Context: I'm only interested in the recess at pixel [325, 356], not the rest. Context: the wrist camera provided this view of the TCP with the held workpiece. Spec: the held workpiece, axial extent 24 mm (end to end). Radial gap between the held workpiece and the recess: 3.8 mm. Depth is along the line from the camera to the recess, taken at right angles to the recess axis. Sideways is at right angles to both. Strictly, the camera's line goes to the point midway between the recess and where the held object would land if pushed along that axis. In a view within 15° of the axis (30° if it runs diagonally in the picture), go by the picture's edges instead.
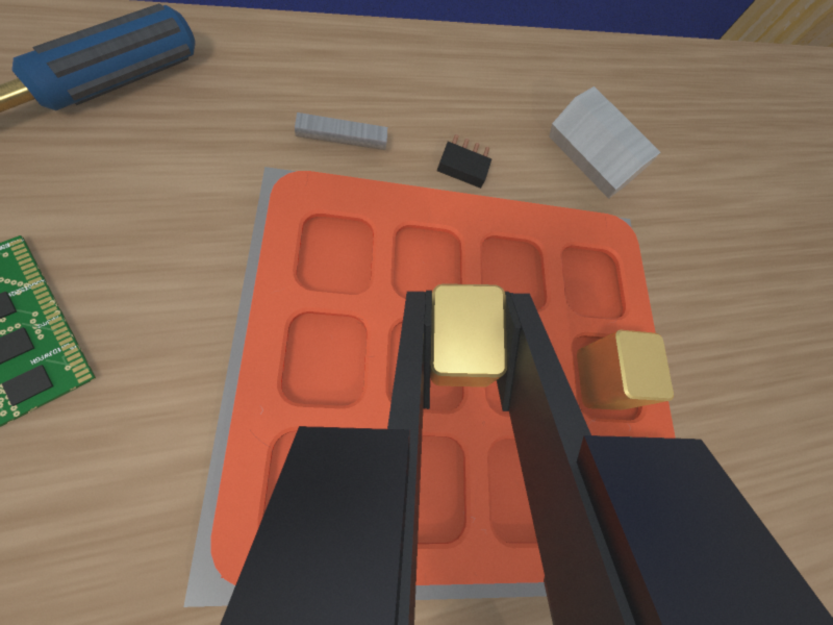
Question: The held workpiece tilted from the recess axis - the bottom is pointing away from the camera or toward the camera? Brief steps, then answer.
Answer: If it were straight, the held workpiece would be seen about 23° from end-on
It's seen about 12° from end-on
Its upper end leans 23 - 12 = 11° toward the camera, so its bottom points away from the camera
=> Away
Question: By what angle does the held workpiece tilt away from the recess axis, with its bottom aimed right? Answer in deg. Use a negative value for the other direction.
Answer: 9
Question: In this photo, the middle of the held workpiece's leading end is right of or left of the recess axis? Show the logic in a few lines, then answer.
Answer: Bottom at (461, 347), recess at (325, 356)
Gap along the axis ≈ 19.3 mm
Pushed straight in, it lands at (444, 363)
Its miss has a component of 107.8 px right
Scale that way ≈ 3.11 px/mm
Offset = 107.8 / 3.11 = 34.7 mm
=> Right
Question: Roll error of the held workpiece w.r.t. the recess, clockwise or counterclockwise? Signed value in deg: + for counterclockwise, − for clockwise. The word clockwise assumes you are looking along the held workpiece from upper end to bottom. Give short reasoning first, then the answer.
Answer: Across its bottom, its midline runs from (433, 347) to (489, 348)
Matched to the recess, that would run from (433, 347) to (489, 348)
So it's rolled about 0°
=> 0
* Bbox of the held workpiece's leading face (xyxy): [432, 312, 489, 384]
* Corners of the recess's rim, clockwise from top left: (290, 308), (368, 315), (362, 406), (277, 402)
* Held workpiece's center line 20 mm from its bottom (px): (467, 332)
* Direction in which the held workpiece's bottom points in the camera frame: [0.04, 0.26, 0.96]
